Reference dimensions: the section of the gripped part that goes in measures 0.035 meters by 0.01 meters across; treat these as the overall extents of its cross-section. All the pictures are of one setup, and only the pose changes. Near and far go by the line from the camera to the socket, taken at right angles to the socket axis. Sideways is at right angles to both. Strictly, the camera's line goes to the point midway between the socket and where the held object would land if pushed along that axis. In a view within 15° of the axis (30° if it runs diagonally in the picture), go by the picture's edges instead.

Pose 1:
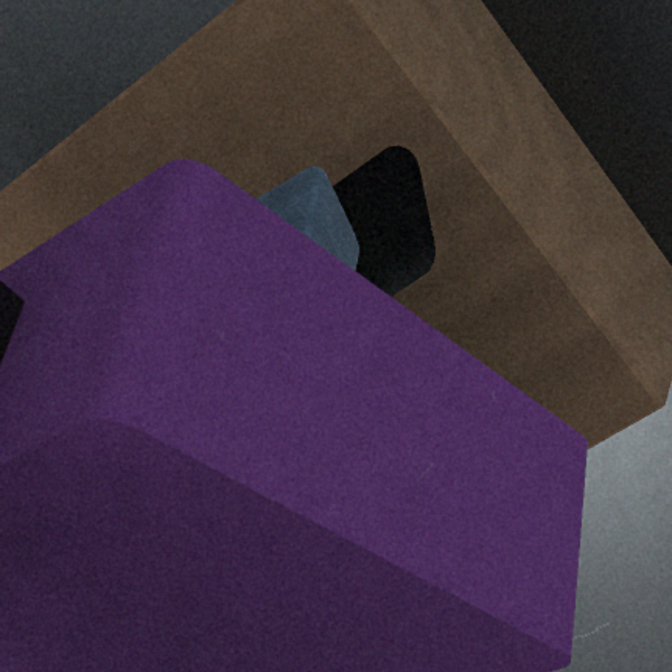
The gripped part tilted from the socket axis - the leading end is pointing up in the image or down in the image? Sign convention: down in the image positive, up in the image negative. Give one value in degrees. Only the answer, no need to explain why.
-22.6
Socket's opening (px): [308, 280]

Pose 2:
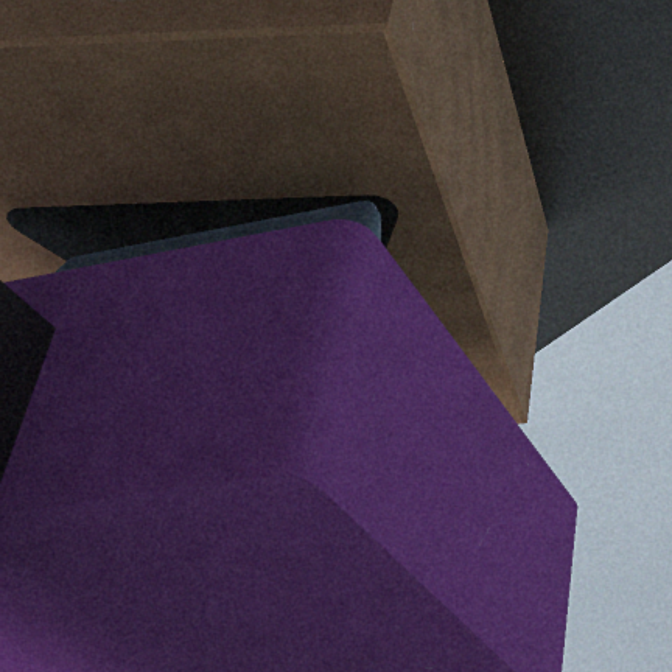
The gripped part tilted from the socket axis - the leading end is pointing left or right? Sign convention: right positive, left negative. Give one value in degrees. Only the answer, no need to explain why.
0.6
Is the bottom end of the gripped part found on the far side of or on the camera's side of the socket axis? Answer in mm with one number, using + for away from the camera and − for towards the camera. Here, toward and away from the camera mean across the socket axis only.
0.3
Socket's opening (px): [219, 246]
